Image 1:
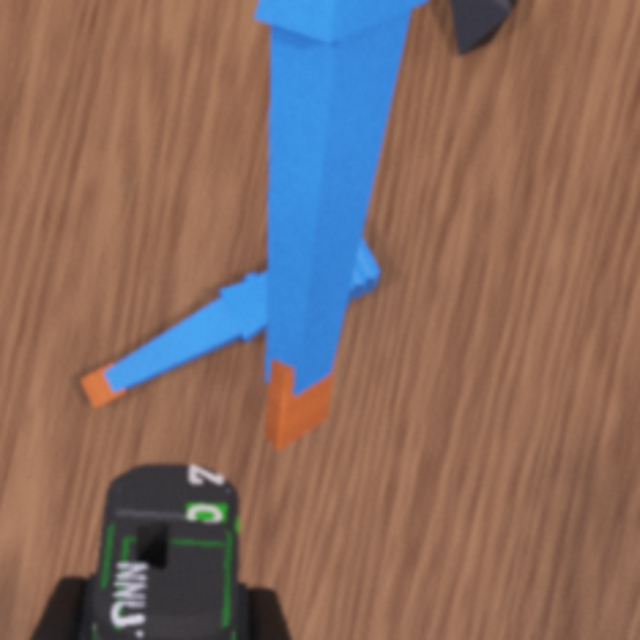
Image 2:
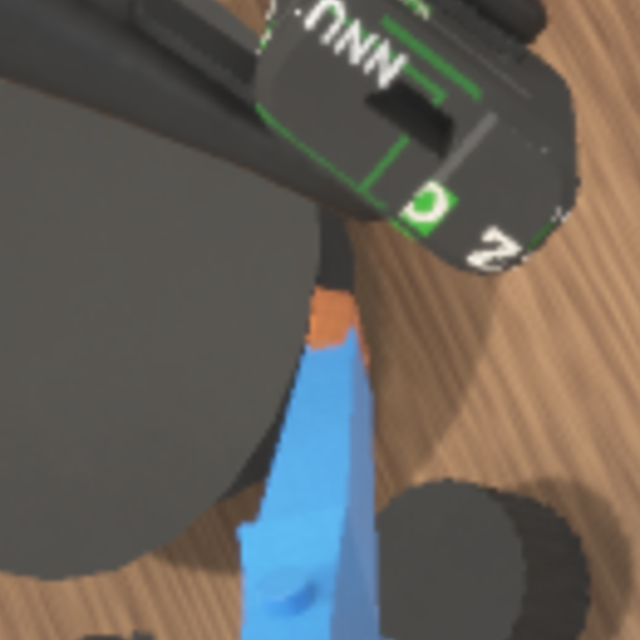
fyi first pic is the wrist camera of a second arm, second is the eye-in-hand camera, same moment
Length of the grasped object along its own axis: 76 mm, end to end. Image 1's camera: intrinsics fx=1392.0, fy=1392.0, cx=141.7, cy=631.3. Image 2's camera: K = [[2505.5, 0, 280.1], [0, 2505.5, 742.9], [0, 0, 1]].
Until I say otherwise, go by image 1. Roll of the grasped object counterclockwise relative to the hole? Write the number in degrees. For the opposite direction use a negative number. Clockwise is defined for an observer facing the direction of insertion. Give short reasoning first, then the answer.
Across its tip, its midline runs from (280, 422) to (304, 434)
Matched to the hole, that would run from (277, 428) to (307, 429)
So it's rolled about 39° clockwise
Answer: -39

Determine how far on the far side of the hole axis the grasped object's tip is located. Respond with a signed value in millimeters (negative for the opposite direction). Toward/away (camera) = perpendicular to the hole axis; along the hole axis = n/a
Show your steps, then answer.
Image 1: tip at (292, 428), hole at (152, 542)
Image 2: tip at (343, 328), hole at (416, 117)
Let g be the gap along the axis, d the offset away from image 1's camera, and s the offset to the right in image 1
s ≈ 13.3 mm
In image 1 it looks 11.9 mm out along the axis: 0.78 g + 0.63 d - 0.04 s = 11.9
In image 2 it looks -4.9 mm across the axis (right is positive): 0.79 d - 0.61 s = -4.9
Solving: g = 12.7 mm, d = 4.1 mm
Answer: +4.1

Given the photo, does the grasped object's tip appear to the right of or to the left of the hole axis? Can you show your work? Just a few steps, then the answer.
Tip at (292, 428), hole at (152, 542)
Gap along the axis ≈ 12.7 mm
Pushed straight in, it lands at (280, 528)
Its miss has a component of 126.1 px right
Scale that way ≈ 9.51 px/mm
Offset = 126.1 / 9.51 = 13.3 mm
Answer: right
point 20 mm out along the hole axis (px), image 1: (159, 378)
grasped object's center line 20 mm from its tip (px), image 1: (314, 243)
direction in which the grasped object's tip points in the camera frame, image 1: [-0.03, 0.74, 0.68]
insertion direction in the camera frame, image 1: [-0.03, 0.74, 0.68]
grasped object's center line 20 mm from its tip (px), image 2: (330, 452)
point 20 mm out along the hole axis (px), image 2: (410, 221)
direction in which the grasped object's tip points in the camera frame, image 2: [0.07, -0.59, 0.80]
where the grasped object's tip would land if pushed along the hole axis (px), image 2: (350, 260)

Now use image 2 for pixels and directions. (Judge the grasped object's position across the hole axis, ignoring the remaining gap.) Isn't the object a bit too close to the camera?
No
